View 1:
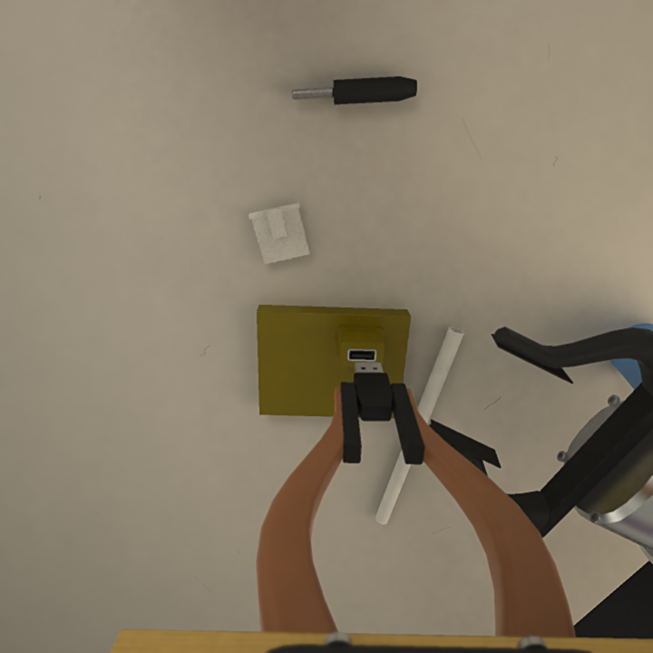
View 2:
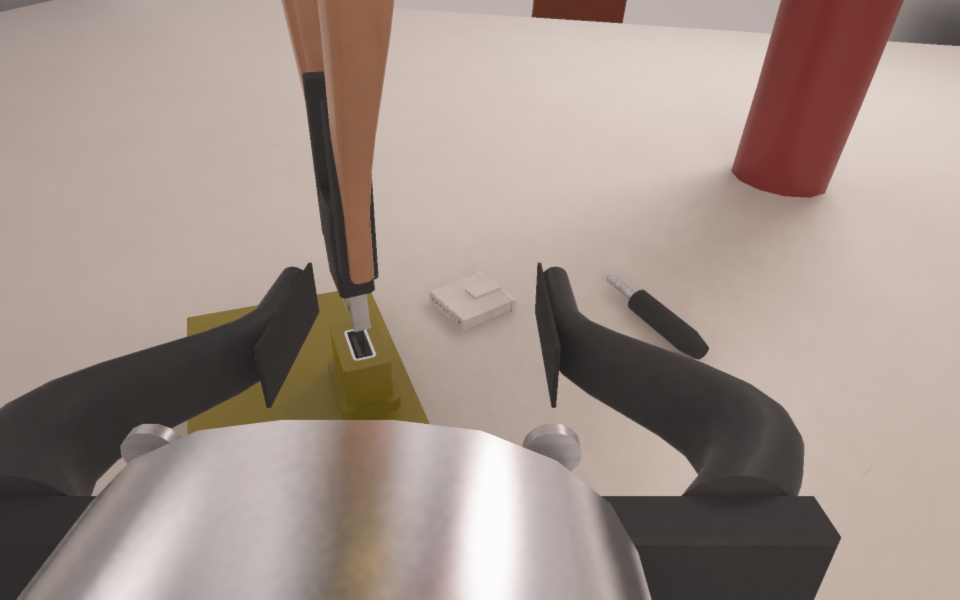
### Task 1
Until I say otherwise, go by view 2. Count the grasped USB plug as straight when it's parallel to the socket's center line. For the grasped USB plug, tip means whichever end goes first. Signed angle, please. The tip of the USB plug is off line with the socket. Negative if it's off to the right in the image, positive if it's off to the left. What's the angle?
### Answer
-2°
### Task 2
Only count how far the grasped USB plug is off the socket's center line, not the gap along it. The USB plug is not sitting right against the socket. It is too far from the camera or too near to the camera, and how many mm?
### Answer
Too near to the camera, by 1.8 mm.
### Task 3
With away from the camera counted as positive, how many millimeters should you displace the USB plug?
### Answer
1.8 mm
